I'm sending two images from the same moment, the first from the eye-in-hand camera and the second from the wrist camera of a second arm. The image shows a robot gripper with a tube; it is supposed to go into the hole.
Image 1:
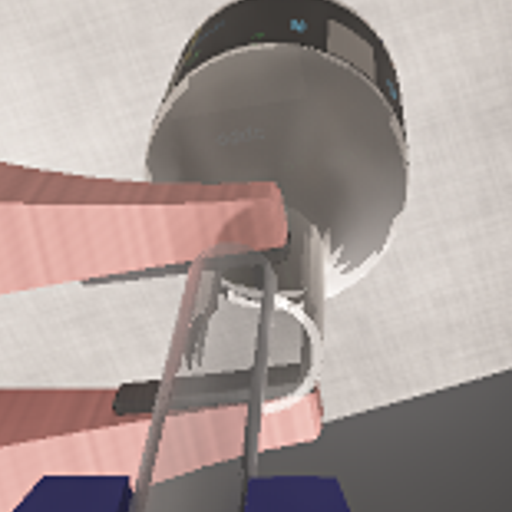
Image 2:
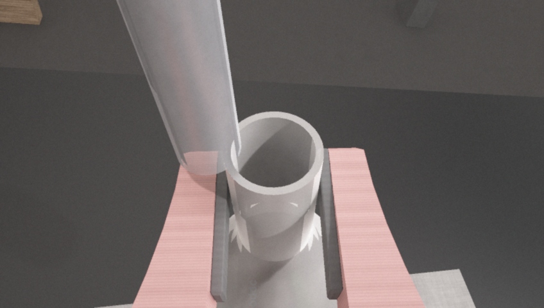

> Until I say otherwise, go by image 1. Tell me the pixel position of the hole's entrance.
[253, 353]
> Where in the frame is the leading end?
[231, 283]
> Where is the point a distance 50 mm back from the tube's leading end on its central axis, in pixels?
[193, 496]
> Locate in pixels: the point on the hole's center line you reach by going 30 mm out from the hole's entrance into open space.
[238, 476]
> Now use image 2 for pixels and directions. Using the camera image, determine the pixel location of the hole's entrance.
[273, 150]
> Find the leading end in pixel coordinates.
[208, 147]
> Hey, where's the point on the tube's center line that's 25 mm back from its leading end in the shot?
[176, 24]
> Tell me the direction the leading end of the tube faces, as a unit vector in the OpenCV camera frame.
[0.02, 0.56, 0.83]
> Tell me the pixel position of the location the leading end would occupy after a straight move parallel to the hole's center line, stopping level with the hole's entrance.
[210, 154]
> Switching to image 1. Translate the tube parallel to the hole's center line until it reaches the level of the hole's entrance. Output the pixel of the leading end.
[232, 276]
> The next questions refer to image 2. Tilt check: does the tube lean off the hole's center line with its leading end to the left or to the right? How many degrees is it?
Right, 0.6°
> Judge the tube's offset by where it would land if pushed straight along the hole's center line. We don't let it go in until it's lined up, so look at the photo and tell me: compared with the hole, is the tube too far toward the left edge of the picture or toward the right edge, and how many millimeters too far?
Toward the left edge, 10.8 mm
